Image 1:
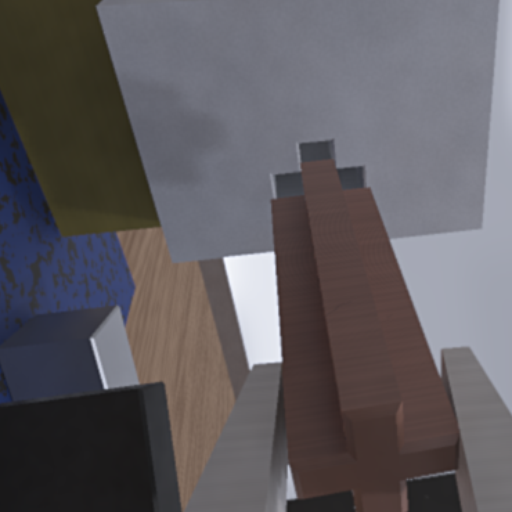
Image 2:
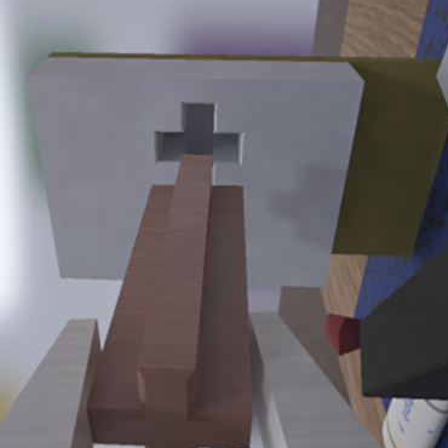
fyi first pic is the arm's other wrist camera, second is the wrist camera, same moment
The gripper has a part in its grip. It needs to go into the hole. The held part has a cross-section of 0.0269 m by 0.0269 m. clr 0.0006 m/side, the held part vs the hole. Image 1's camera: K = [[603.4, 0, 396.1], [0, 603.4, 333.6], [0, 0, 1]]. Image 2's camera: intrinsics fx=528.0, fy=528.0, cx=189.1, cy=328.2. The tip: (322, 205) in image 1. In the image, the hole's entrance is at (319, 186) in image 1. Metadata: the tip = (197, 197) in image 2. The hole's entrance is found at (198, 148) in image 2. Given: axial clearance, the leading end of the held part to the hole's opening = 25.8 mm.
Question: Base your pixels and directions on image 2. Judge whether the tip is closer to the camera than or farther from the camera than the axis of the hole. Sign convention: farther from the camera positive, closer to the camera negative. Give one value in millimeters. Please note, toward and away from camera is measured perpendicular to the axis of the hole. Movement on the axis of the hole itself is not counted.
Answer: 5.9
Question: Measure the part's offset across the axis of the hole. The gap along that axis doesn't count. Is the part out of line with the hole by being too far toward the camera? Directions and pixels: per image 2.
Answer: No
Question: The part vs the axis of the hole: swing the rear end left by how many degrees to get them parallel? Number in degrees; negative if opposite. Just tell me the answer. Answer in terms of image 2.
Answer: -1
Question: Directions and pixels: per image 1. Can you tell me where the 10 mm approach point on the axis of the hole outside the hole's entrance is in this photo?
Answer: (322, 200)
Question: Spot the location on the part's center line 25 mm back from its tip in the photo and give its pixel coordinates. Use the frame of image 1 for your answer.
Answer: (332, 251)
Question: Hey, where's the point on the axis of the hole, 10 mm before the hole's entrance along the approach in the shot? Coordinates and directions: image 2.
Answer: (197, 159)
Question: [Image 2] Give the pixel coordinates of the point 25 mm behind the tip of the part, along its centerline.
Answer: (192, 236)
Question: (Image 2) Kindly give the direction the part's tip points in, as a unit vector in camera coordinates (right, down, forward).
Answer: [0.06, -0.61, 0.79]
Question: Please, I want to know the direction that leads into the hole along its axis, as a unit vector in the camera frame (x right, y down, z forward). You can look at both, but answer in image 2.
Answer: [0.05, -0.61, 0.79]
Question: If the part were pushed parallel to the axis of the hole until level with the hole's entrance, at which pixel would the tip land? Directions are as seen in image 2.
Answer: (200, 166)
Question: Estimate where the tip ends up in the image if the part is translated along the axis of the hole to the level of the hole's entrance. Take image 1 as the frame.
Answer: (315, 168)
